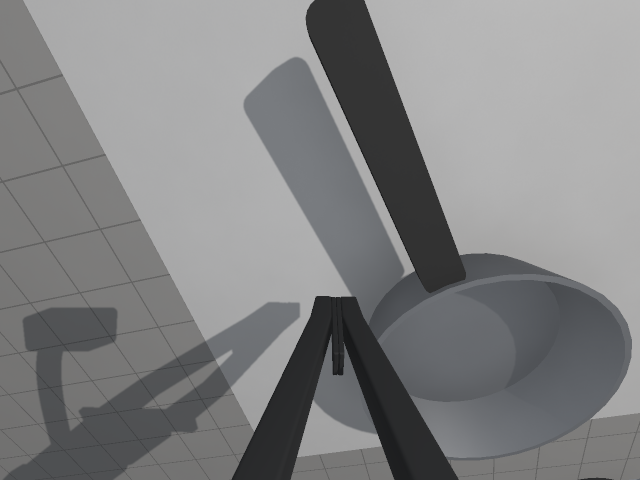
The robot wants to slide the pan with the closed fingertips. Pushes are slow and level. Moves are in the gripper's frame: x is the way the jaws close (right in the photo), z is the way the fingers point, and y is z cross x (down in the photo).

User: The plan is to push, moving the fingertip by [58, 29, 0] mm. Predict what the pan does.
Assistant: It slides along with almost no turn.

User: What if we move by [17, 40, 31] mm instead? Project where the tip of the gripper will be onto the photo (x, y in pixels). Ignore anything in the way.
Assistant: [356, 324]

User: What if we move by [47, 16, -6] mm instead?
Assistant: [420, 338]

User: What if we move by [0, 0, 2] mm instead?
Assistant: [335, 304]

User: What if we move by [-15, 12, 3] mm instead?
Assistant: [308, 319]
